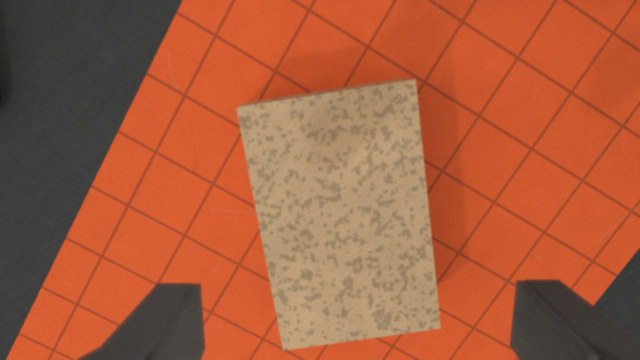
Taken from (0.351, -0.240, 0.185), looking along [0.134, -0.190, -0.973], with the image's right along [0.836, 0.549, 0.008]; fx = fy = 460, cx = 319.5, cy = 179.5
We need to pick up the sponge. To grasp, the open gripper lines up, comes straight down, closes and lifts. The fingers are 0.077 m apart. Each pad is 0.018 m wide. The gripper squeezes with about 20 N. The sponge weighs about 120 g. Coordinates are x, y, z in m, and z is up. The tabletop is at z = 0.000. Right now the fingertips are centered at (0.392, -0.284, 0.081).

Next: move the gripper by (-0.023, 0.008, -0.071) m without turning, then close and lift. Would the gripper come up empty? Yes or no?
Yes
